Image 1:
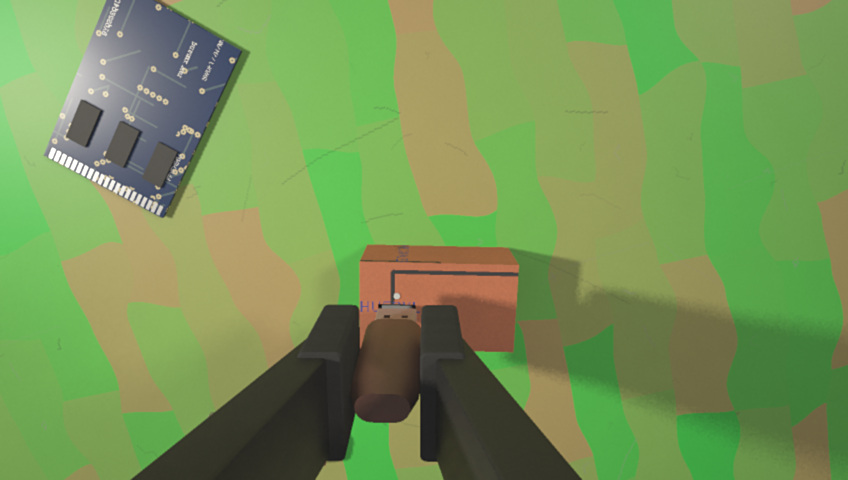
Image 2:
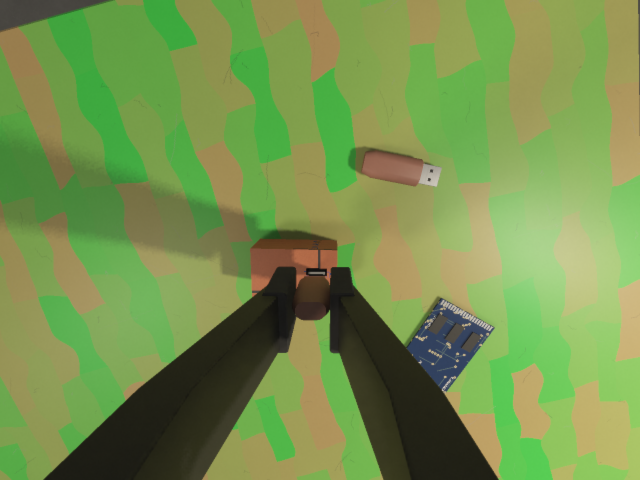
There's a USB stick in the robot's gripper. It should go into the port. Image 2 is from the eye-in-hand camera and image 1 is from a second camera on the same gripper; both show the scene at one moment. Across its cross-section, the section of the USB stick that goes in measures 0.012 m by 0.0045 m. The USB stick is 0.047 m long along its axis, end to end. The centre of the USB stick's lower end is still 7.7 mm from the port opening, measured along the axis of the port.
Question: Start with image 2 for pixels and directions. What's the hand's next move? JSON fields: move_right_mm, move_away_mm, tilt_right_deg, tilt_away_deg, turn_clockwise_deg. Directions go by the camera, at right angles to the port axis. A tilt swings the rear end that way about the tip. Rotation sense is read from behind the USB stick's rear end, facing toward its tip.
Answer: {"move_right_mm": 0.3, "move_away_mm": -1.8, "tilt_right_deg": 0, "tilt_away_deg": 6, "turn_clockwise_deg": 1}
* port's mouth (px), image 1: (396, 311)
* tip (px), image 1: (397, 314)
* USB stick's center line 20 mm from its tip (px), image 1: (391, 347)
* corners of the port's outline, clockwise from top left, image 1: (377, 303), (415, 304), (415, 318), (377, 317)
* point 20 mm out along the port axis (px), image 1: (393, 335)
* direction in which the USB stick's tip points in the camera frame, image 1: [0.03, -0.32, 0.95]
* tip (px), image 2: (314, 279)
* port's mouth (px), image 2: (316, 272)
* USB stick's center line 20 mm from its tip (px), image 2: (313, 290)
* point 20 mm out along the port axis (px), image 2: (314, 285)
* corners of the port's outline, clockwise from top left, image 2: (306, 267), (327, 268), (327, 276), (306, 275)
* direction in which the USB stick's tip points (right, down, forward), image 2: [-0.02, -0.11, 0.99]
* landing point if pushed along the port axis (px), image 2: (315, 274)
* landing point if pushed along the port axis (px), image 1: (398, 306)
